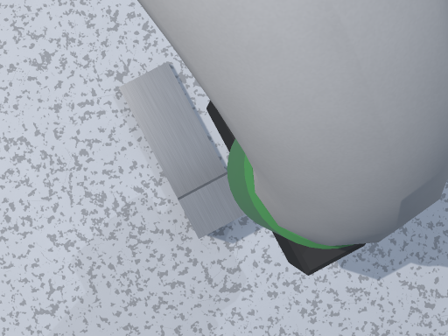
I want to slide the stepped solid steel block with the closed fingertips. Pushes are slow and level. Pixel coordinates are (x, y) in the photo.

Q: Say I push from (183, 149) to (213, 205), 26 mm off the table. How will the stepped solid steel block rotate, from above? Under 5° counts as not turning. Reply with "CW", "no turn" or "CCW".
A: no turn
